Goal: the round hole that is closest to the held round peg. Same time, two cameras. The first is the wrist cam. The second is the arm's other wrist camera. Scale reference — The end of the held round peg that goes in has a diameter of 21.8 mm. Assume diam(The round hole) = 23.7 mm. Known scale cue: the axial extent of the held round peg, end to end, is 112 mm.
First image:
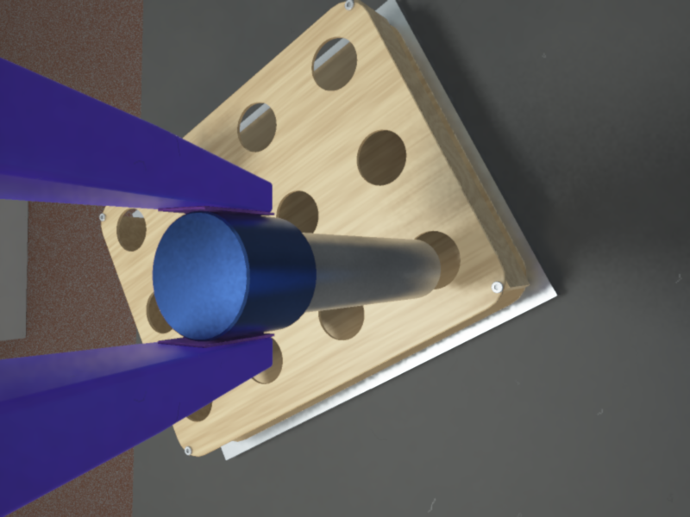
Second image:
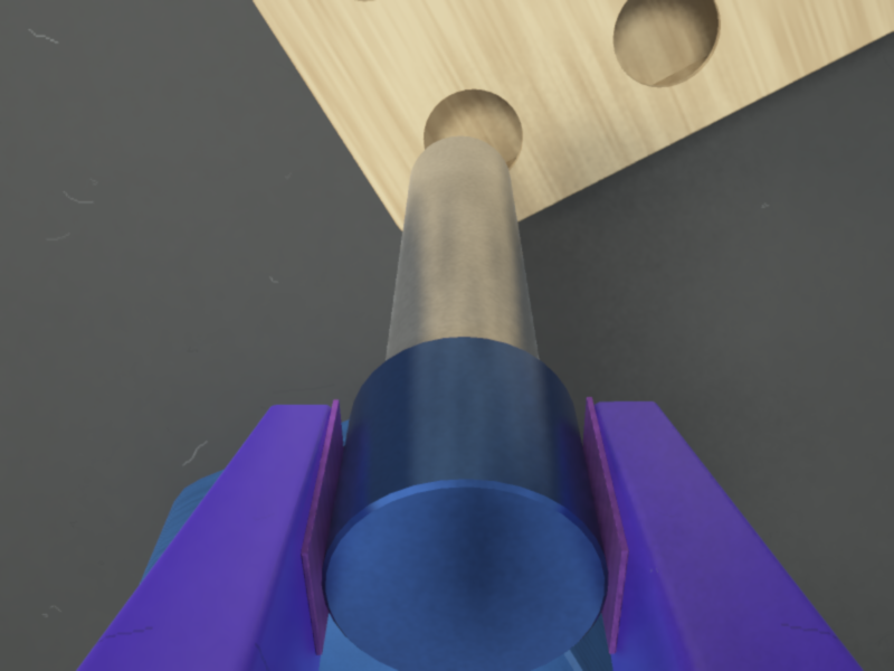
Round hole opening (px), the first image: (432, 260)
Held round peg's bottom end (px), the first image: (413, 269)
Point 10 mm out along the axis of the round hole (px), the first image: (422, 260)
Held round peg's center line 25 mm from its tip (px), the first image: (381, 270)
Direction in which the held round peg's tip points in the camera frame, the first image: [0.51, 0.00, 0.86]
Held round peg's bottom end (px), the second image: (460, 185)
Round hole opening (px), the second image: (473, 139)
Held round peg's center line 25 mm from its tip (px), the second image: (460, 233)
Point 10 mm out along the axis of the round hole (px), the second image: (473, 153)
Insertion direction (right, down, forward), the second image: [0.01, -0.52, 0.86]
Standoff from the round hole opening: 23.7 mm
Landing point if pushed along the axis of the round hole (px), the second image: (459, 149)
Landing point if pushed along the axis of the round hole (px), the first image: (438, 268)
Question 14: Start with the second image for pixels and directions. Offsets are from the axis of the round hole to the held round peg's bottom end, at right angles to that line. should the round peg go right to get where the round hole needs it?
yes
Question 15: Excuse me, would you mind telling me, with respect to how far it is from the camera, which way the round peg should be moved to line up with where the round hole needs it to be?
Nearer the camera
